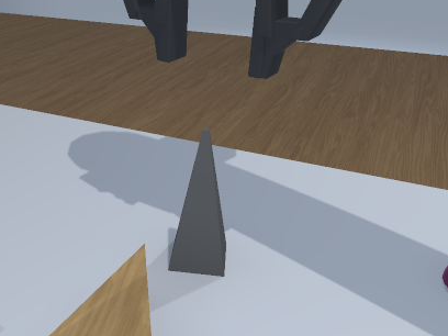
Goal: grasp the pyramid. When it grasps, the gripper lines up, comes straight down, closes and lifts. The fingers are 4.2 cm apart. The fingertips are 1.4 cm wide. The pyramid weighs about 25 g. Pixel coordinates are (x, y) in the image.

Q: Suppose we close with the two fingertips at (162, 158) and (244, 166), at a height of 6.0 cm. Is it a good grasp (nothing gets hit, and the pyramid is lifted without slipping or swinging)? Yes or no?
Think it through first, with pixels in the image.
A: Way in: clear.
The fingers overlap it by 1.8 cm from their tips.
Width at the pads: 0.9 cm
Once gripped, the pads press on it about 10° from head-on.
Weight: about 25 g
Center of mass: (200, 225), 0.0 cm horizontally from the middle of where it's gripped
The pads can hold that.
Answer: Yes
